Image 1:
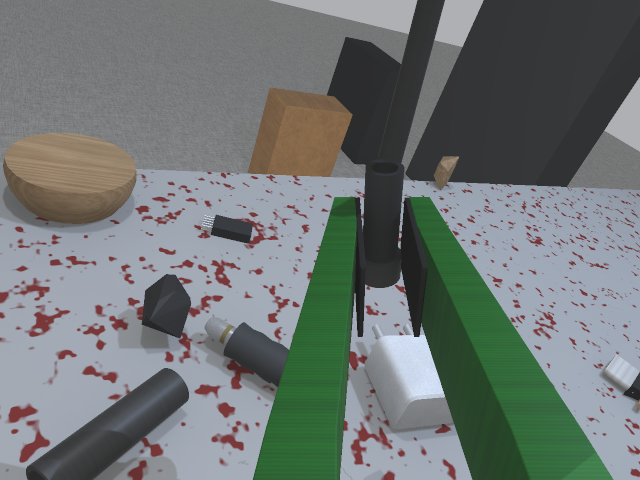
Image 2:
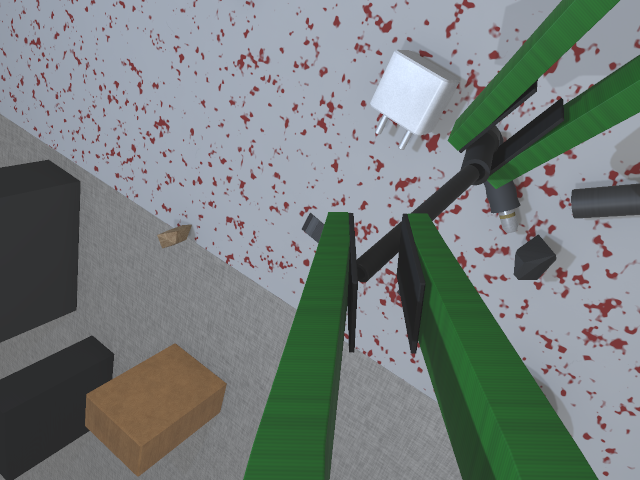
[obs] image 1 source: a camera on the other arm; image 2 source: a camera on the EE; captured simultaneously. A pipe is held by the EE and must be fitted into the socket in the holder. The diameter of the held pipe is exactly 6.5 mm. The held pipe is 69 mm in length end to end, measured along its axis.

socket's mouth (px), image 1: (384, 167)
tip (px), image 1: (389, 160)
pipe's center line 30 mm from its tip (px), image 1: (420, 42)
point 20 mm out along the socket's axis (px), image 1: (389, 93)
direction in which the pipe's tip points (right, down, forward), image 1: [-0.22, 0.93, 0.30]
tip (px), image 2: (470, 173)
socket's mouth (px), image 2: (474, 172)
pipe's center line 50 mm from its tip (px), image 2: (396, 239)
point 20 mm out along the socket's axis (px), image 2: (468, 197)
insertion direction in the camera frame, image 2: [0.33, -0.52, 0.79]
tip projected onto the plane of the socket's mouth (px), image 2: (471, 171)
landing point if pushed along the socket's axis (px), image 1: (389, 166)
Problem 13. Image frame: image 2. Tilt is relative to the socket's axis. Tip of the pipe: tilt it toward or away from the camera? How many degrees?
Away, 4.9°
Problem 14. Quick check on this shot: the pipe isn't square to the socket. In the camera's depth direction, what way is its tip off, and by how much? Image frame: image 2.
Toward the camera, 4.9°
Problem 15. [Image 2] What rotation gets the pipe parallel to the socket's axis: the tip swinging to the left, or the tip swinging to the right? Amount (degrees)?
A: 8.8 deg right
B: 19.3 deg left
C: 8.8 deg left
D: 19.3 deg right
B
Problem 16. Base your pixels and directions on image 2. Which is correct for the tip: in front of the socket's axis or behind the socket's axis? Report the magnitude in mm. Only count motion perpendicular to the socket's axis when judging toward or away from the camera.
in front, 0.2 mm
